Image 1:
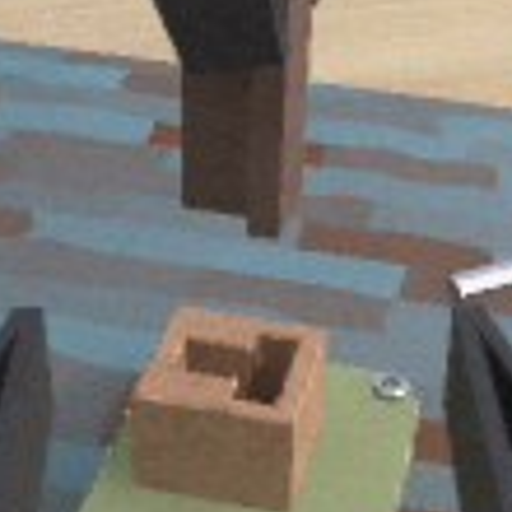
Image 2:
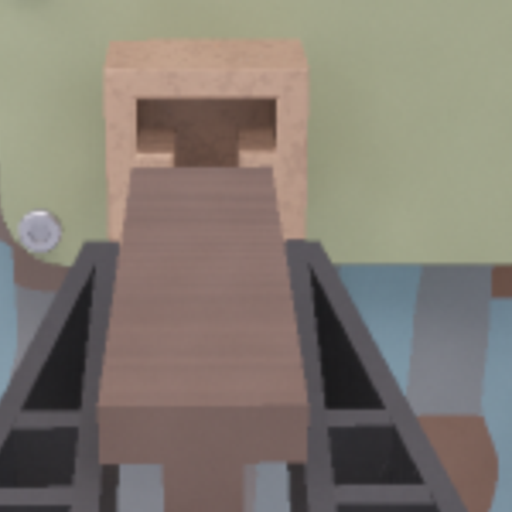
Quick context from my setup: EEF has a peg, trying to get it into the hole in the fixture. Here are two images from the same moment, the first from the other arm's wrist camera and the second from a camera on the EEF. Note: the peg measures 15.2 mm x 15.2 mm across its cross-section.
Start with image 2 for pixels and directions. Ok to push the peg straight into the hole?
Yes. It's lined up and straight, so push it straight in.
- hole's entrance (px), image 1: [232, 360]
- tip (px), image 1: [238, 205]
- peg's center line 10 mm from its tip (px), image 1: [240, 141]
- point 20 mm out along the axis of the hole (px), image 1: [235, 249]
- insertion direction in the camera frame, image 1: [-0.03, 0.77, 0.63]
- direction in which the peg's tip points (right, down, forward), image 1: [-0.03, 0.78, 0.63]
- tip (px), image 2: [202, 234]
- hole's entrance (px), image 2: [206, 168]
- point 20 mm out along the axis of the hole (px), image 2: [208, 215]
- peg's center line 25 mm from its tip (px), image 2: [202, 313]
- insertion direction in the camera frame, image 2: [-0.01, -0.38, 0.92]
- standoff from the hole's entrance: 27 mm
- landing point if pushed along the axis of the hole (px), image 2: [200, 168]
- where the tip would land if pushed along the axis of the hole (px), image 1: [234, 358]
